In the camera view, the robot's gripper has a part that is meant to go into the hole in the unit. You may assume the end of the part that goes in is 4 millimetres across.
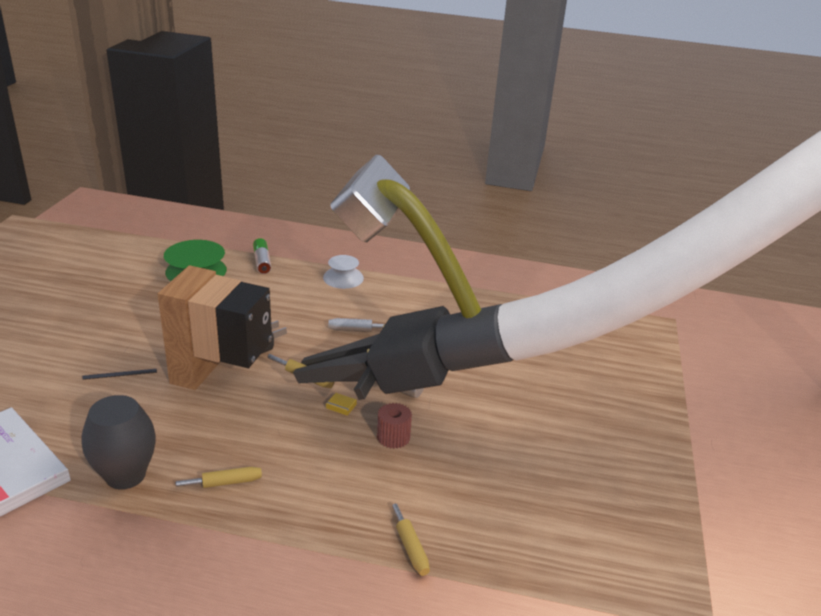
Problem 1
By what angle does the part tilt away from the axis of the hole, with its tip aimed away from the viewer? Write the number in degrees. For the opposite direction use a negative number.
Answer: -3
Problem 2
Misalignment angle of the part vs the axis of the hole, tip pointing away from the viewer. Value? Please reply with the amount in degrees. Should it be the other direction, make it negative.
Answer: -3
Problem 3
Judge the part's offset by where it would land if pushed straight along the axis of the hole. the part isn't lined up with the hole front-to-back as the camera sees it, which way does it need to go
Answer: forward, toward the camera
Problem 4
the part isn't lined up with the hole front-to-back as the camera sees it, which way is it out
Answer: back, away from the camera
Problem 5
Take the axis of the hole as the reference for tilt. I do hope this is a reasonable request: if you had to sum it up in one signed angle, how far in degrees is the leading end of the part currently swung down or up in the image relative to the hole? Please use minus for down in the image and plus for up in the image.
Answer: +10°
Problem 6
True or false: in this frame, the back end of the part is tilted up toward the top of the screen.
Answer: False
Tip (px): (268, 355)
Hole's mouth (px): (265, 317)
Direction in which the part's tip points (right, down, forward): [-0.91, -0.38, 0.19]
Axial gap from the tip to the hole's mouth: 2 mm
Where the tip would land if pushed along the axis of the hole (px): (265, 355)
